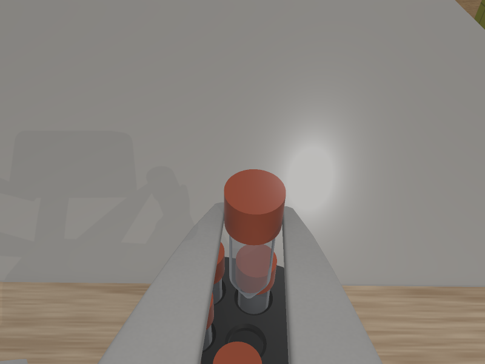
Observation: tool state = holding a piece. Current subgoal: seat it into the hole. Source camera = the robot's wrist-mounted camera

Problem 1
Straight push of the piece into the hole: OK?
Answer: Yes. It's lined up and straight, so push it straight in.
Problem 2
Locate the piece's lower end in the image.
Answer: (248,294)
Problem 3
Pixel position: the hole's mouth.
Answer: (245,343)
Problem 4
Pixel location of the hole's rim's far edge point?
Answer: (246,326)
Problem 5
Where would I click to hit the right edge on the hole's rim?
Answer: (263,344)
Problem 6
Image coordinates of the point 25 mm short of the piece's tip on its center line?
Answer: (251,254)
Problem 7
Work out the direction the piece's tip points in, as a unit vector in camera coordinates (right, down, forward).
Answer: [-0.02, 0.70, 0.71]
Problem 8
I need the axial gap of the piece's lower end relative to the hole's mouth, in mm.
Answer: 41.2
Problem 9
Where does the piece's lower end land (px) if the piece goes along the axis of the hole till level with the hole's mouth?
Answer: (245,343)
